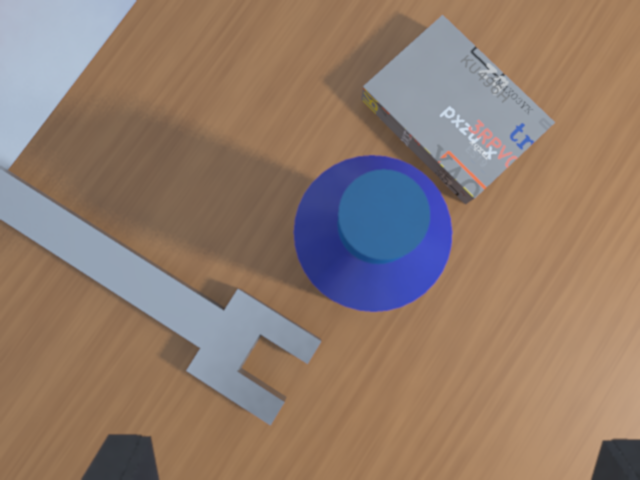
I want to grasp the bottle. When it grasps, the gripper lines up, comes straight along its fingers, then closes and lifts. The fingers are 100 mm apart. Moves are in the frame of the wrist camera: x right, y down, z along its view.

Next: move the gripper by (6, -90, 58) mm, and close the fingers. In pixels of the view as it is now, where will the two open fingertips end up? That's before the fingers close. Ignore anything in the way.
(230, 133) and (514, 132)

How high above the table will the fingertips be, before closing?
113 mm

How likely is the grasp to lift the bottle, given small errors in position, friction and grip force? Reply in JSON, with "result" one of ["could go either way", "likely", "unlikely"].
{"result": "unlikely"}

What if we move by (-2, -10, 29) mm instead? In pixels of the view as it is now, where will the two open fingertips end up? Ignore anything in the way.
(183, 381) and (526, 383)

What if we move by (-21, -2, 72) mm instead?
(167, 368) and (429, 370)

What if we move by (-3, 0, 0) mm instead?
(145, 462) and (580, 467)
